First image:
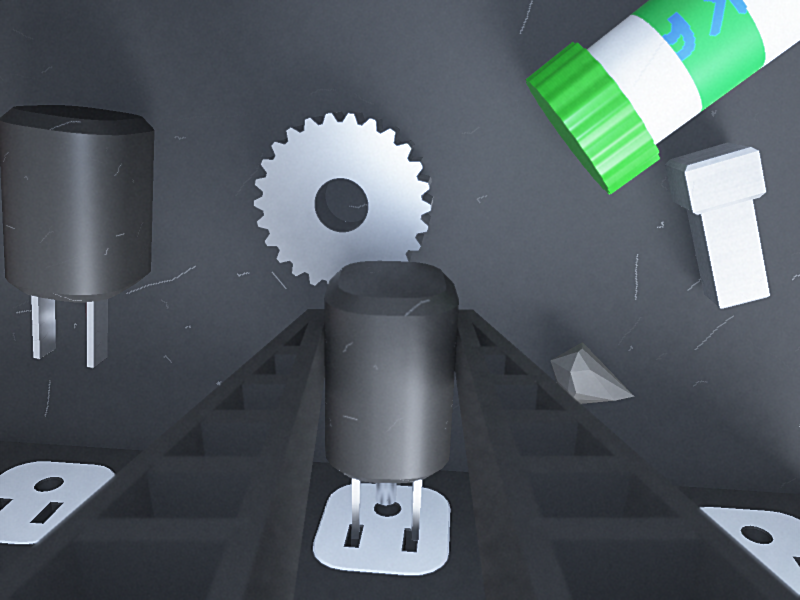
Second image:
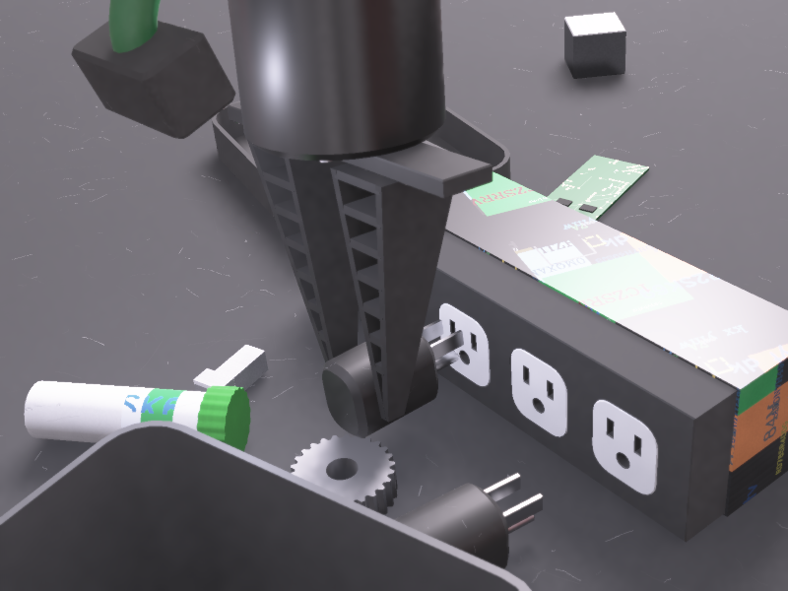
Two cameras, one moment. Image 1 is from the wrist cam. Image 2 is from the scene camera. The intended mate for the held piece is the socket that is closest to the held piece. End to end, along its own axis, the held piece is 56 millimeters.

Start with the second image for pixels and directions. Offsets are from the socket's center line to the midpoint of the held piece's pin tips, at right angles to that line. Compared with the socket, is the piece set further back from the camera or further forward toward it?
Further forward
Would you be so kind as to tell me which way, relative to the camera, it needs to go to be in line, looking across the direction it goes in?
Away from the camera
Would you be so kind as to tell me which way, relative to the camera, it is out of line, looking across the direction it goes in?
Toward the camera
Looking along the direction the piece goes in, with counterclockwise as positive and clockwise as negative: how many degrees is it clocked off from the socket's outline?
6°
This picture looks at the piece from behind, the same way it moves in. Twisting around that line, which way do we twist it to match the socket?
Clockwise.
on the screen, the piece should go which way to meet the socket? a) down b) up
a
